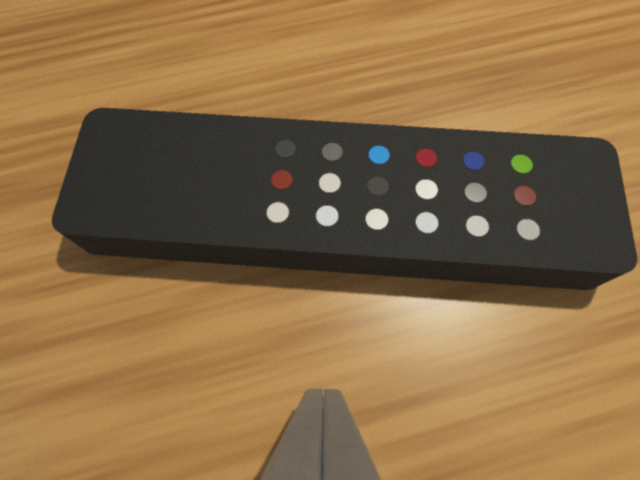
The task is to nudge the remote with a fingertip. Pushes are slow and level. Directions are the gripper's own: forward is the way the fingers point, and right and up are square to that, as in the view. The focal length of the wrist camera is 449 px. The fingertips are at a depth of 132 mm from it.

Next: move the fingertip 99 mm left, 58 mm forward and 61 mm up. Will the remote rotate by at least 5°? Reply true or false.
true
